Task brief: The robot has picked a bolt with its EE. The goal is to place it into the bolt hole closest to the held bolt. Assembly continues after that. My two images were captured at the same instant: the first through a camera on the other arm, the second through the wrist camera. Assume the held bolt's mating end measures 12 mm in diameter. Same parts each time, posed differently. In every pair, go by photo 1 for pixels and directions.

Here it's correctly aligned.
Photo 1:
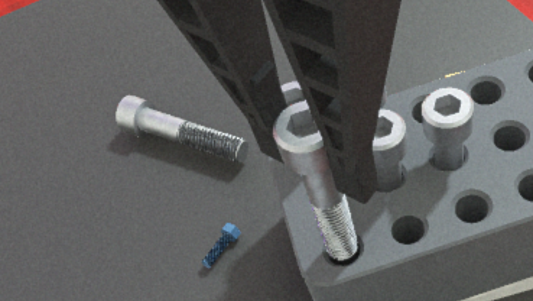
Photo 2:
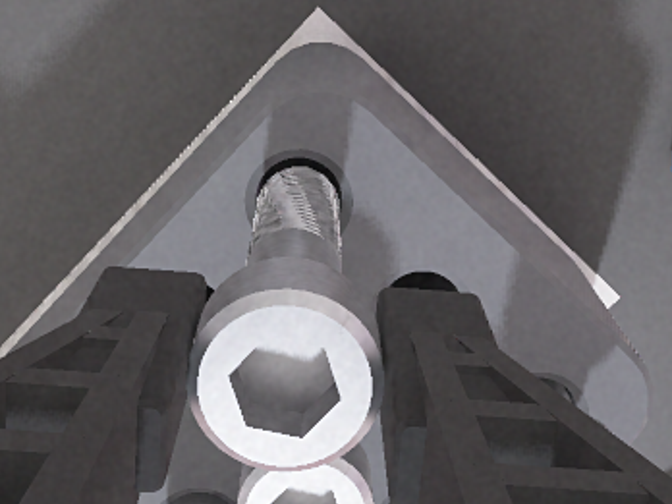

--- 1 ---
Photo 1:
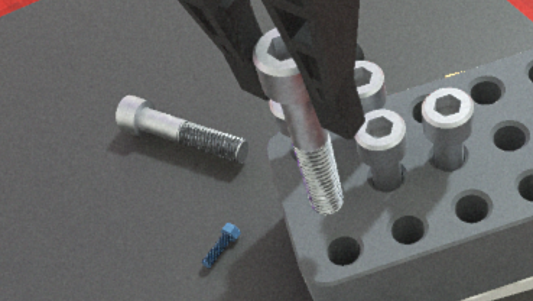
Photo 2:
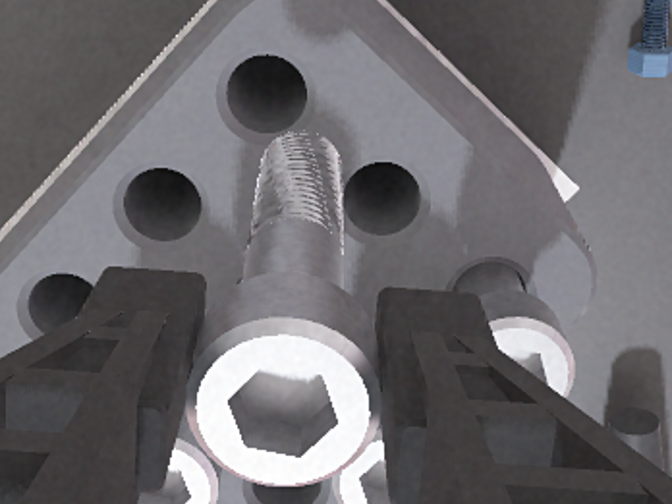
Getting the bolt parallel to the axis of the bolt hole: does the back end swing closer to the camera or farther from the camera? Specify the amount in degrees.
Closer, 1 degree

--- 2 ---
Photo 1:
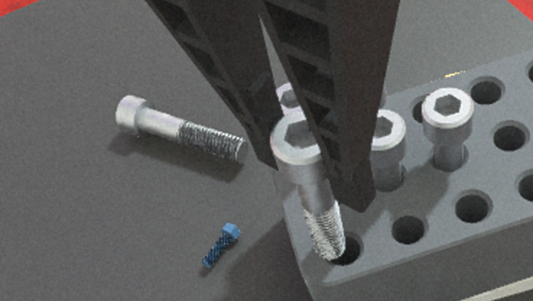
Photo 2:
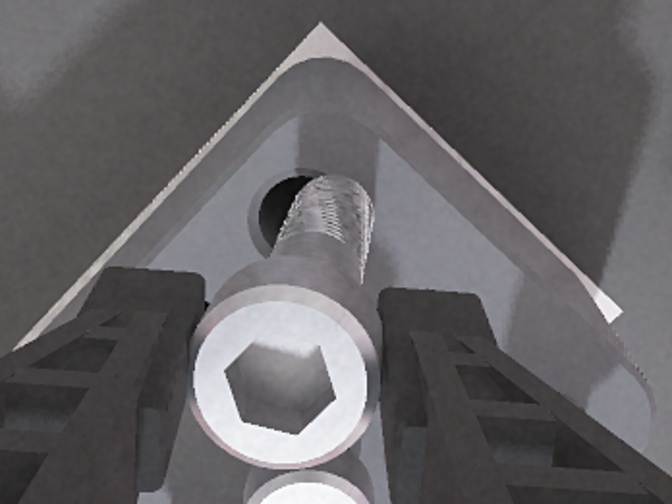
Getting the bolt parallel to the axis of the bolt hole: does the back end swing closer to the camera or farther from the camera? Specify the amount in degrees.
Farther, 4 degrees

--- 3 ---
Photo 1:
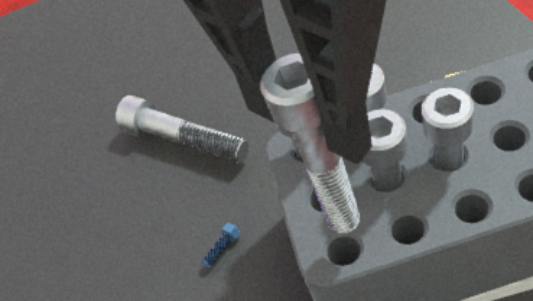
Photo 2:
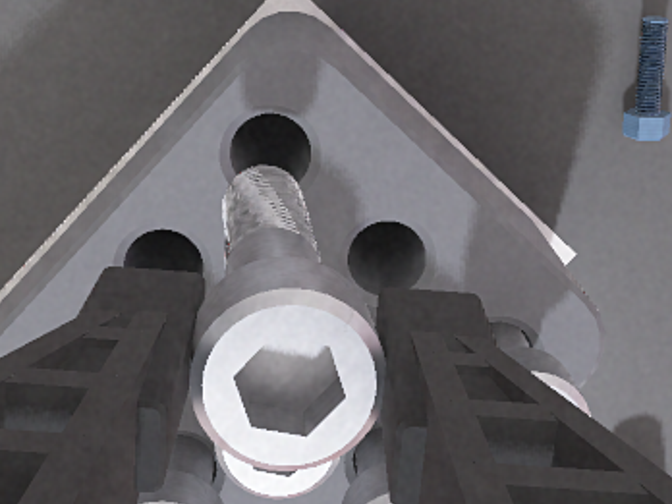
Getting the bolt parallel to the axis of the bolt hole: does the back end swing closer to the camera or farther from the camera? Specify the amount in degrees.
Closer, 2 degrees

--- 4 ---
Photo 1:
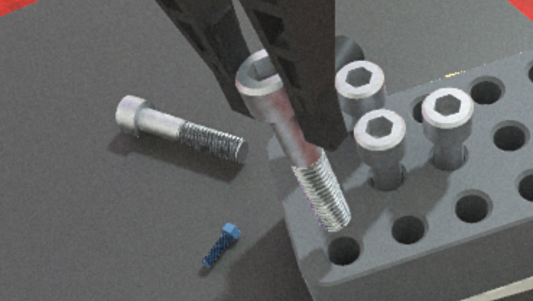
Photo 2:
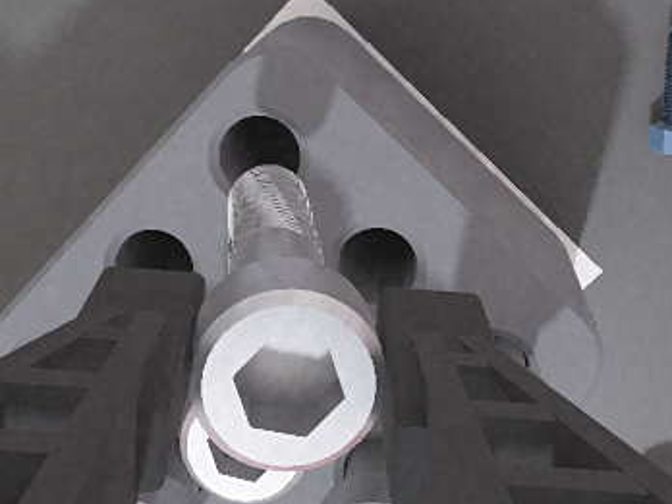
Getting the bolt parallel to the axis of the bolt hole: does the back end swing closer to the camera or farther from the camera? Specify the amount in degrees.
Closer, 7 degrees
